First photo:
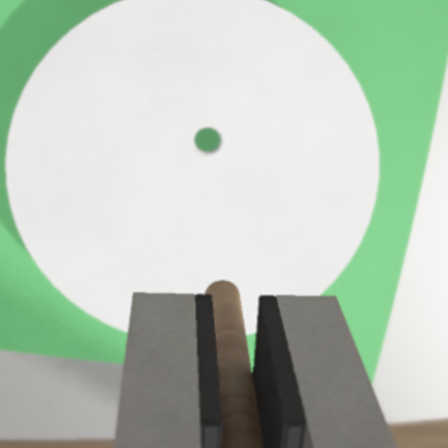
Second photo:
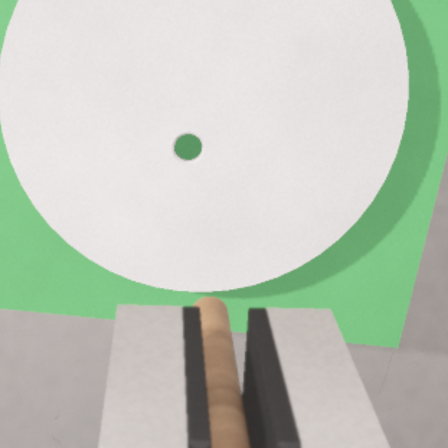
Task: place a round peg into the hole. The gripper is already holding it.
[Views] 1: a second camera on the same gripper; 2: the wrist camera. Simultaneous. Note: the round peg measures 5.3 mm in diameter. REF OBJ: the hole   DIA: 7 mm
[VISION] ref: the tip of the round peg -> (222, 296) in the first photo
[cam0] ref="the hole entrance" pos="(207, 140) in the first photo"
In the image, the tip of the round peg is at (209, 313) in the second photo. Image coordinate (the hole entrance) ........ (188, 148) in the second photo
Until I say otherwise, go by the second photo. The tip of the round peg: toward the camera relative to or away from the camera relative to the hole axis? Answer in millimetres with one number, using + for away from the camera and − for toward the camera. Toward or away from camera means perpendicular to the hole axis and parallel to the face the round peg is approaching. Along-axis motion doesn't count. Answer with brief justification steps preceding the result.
The second photo: tip at (209, 313), hole at (188, 148)
The first photo: tip at (222, 296), hole at (207, 140)
Let g be the gap along the axis, d the offset away from the second photo's camera, and s the offset to the right in the second photo
s ≈ 0.7 mm
In the second photo it looks 23.4 mm out along the axis: 0.26 g + 0.96 d - 0.01 s = 23.4
In the first photo it looks 22.8 mm out along the axis: 0.26 g - 0.96 d - 0.02 s = 22.8
Solving: g = 88.9 mm, d = 0.3 mm
So: 0.3
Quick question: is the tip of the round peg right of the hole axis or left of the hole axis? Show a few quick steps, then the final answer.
Tip at (209, 313), hole at (188, 148)
Gap along the axis ≈ 87.7 mm
Pushed straight in, it lands at (191, 149)
Its miss has a component of 2.7 px right
Scale that way ≈ 4.07 px/mm
Offset = 2.7 / 4.07 = 0.7 mm
So: Right
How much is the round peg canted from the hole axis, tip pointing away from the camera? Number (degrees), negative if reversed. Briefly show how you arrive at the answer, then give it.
If it were straight, the round peg would be seen about 27° from end-on
It's seen about 27° from end-on
Its rear end leans 27 - 27 = 0°
So: 0
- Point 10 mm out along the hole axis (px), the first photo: (208, 151)
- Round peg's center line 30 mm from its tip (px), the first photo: (234, 417)
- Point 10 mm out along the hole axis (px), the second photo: (189, 159)
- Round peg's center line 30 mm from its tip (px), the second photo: (224, 444)
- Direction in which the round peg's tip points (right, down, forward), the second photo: [-0.02, -0.37, 0.93]
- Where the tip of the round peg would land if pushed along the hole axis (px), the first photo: (204, 139)
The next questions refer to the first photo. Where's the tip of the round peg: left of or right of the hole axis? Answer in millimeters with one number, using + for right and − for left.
-0.7
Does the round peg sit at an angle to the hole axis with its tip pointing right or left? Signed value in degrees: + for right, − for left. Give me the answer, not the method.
0
